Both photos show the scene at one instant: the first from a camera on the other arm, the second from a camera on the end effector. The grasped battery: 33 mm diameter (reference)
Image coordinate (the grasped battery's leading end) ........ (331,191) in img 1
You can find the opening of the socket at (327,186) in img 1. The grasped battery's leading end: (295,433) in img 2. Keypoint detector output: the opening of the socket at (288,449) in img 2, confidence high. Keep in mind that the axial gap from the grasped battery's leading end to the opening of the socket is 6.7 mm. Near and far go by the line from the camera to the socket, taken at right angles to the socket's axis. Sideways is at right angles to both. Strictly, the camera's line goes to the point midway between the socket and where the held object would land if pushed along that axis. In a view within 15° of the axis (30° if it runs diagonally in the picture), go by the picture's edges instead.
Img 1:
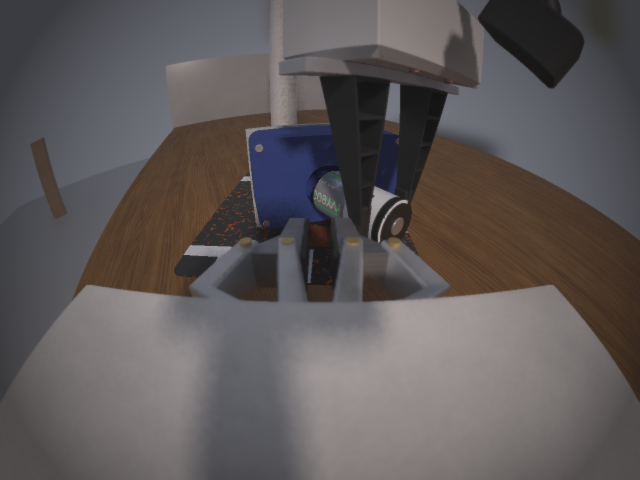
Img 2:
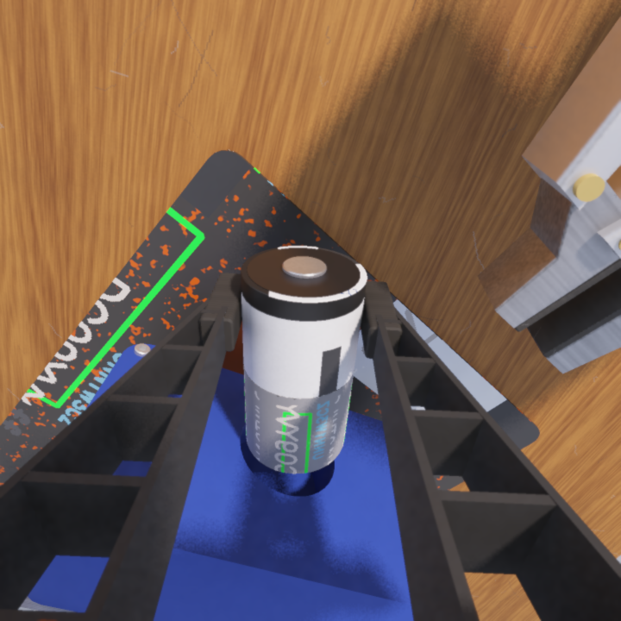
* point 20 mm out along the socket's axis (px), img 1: (337,197)
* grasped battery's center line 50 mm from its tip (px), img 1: (382,218)
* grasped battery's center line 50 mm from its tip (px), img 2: (302,305)
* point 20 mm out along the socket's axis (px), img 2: (312,410)
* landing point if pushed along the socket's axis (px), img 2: (288,445)
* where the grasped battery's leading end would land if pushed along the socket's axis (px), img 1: (328,188)
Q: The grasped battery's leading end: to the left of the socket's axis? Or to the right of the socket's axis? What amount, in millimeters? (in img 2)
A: left, 0.9 mm
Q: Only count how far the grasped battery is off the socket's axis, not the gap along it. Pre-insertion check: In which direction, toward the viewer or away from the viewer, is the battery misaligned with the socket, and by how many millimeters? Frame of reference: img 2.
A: Away from the viewer, 1.3 mm
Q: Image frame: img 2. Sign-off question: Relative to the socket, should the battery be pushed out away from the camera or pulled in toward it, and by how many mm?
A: In toward the camera, 1.3 mm
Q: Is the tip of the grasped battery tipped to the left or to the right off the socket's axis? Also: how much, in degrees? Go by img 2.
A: right, 18.9°
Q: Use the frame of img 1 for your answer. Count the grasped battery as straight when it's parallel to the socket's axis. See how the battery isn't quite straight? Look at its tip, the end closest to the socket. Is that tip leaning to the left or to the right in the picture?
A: Left
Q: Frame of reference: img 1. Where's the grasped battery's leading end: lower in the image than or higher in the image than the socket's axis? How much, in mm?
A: lower, 1.5 mm
